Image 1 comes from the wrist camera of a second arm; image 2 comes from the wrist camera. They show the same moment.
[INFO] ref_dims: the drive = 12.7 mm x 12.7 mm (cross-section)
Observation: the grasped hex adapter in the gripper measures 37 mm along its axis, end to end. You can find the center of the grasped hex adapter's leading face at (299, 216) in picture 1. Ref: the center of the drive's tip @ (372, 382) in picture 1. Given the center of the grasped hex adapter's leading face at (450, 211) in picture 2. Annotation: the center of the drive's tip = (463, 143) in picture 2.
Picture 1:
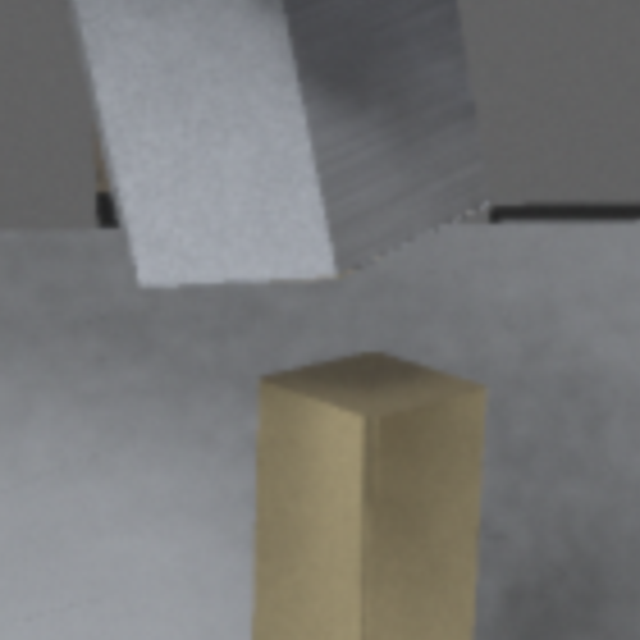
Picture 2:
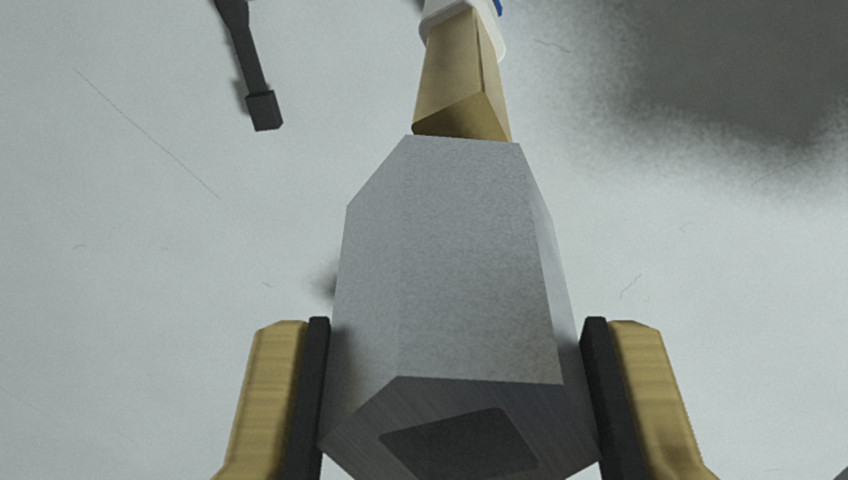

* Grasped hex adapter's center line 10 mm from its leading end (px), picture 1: (273, 87)
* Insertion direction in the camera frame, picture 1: [-0.03, 0.96, 0.28]
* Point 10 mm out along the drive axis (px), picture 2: (463, 168)
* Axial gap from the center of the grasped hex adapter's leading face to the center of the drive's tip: 12.5 mm
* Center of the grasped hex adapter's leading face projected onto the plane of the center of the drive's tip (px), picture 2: (451, 175)
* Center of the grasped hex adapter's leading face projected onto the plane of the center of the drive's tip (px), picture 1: (295, 379)
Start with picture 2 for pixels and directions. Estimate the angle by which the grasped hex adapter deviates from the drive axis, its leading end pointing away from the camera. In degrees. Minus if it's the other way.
-13.8
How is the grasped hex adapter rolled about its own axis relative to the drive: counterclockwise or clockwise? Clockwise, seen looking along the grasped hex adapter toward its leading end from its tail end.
Clockwise
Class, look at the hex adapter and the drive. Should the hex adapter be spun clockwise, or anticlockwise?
anticlockwise
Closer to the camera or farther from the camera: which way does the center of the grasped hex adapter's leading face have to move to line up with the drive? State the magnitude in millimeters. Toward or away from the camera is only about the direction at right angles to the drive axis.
5.5 mm closer
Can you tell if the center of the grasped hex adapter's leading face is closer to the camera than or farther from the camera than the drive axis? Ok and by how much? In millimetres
5.5 mm farther
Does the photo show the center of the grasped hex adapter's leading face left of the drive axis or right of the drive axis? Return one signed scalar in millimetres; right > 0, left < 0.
-1.8
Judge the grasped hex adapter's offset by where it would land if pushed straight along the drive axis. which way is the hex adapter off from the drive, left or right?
left
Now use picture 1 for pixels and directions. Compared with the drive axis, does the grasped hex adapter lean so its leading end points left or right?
Right
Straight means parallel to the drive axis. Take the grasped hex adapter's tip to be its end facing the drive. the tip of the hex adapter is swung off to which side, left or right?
right
